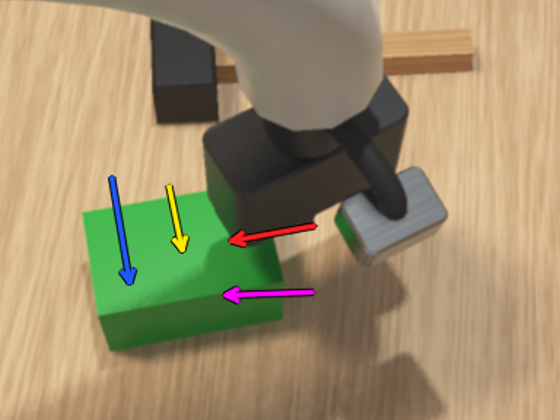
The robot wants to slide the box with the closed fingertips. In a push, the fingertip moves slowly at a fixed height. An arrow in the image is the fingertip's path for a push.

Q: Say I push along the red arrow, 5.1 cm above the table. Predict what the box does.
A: It slides along with almost no turn.
